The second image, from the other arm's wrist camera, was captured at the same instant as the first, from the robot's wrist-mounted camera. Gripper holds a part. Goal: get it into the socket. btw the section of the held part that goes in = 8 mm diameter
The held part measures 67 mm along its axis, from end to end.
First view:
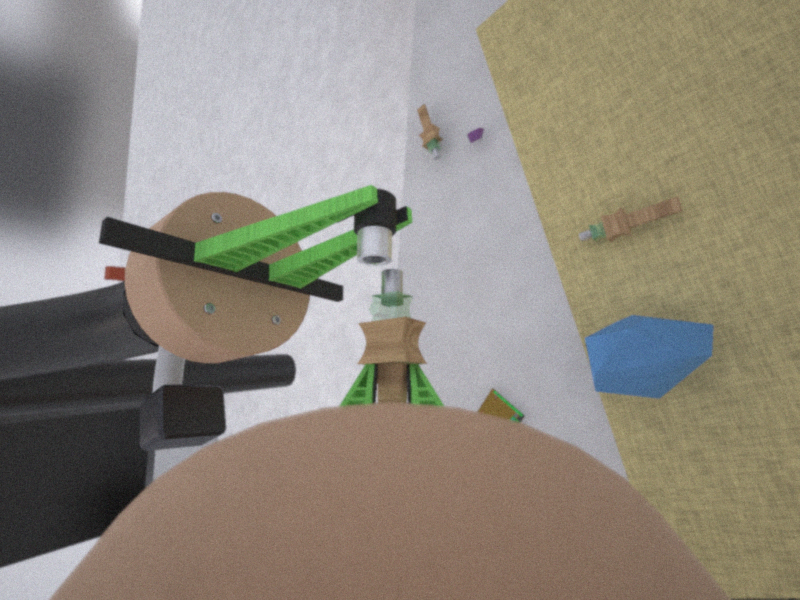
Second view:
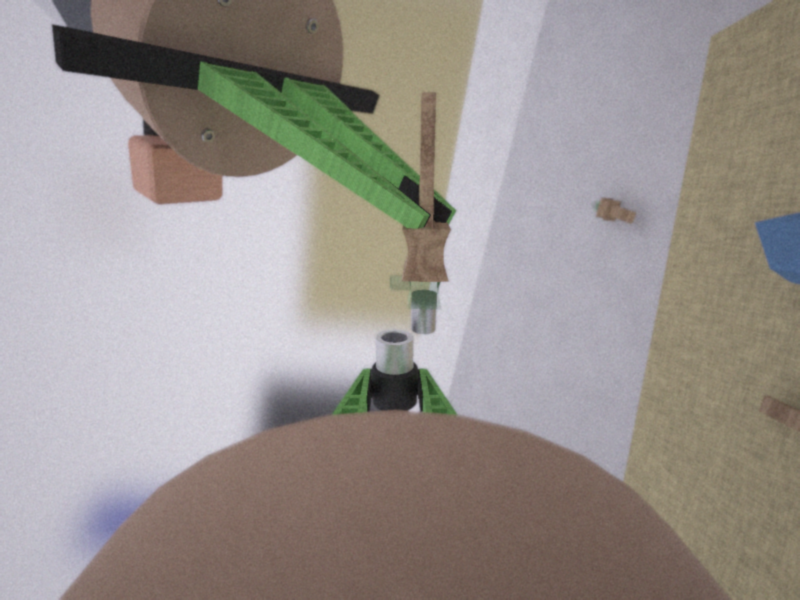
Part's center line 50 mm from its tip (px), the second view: (427, 163)
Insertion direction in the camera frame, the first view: [0.00, -0.97, 0.24]
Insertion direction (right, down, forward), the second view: [0.00, 0.95, 0.32]
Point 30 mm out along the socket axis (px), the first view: (373, 345)
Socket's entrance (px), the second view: (394, 336)
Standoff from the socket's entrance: 0.2 cm
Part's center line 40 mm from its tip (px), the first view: (391, 383)
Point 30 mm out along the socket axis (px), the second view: (394, 243)
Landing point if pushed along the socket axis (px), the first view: (392, 266)
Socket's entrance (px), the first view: (374, 260)
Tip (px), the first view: (392, 271)
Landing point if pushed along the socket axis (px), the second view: (423, 335)
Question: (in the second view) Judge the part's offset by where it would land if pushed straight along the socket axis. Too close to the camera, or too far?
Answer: Too far.
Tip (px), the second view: (423, 329)
